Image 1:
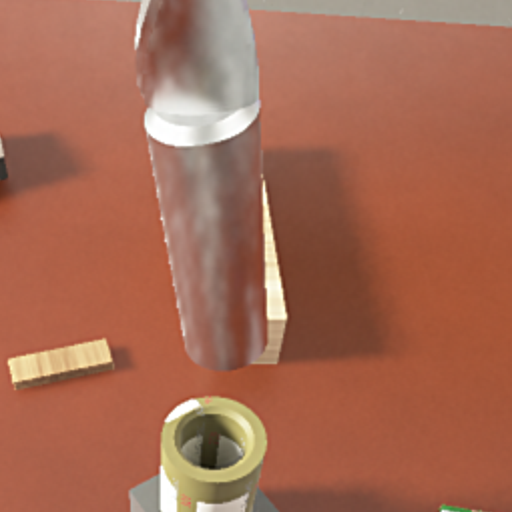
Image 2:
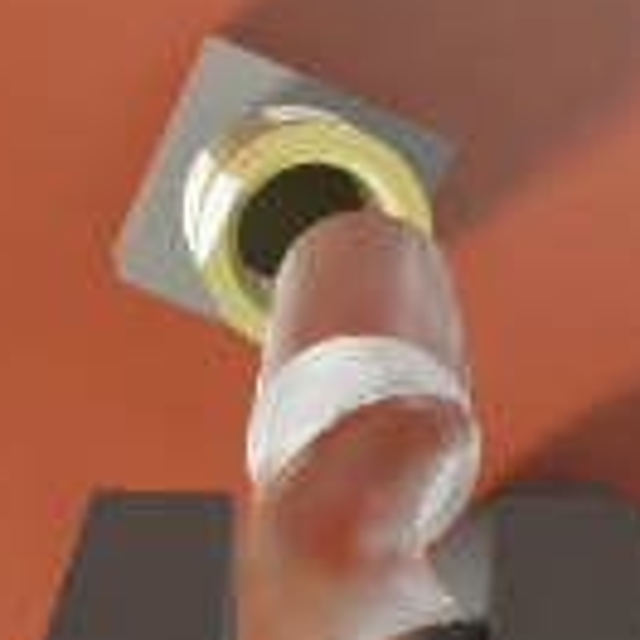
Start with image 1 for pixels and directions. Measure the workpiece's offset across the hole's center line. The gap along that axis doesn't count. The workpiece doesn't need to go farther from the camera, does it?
Yes, it does.
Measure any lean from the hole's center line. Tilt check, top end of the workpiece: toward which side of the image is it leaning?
Left
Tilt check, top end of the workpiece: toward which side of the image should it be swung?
Right
